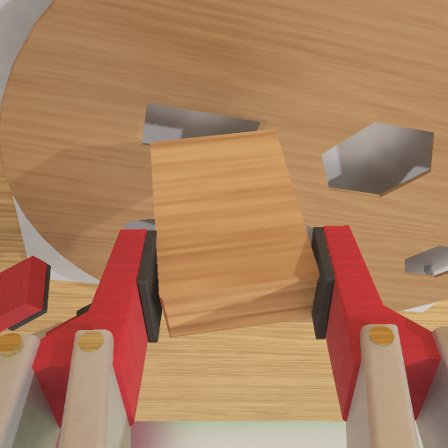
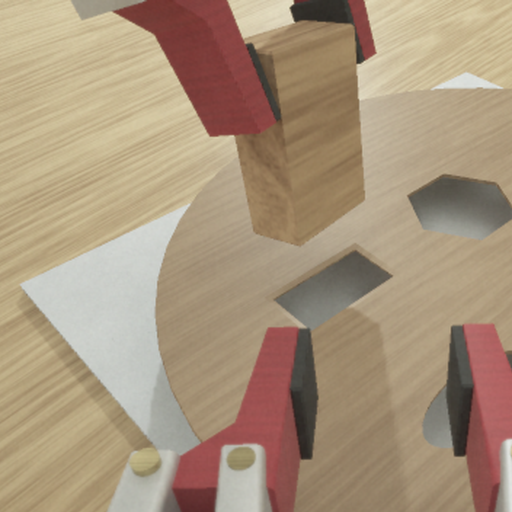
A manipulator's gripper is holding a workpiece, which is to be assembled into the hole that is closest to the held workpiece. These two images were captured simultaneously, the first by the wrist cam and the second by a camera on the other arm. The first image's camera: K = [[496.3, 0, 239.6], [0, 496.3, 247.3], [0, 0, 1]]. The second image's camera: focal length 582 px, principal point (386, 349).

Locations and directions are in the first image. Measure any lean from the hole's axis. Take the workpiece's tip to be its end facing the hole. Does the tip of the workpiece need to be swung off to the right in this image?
Yes.
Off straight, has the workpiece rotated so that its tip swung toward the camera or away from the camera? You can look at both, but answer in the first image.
Away from the camera
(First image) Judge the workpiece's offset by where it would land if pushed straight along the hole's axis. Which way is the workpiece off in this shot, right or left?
It's off to the right.
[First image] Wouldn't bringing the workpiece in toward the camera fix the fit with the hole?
No
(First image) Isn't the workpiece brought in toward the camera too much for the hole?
Yes
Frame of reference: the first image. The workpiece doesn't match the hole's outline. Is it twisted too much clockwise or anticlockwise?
anticlockwise
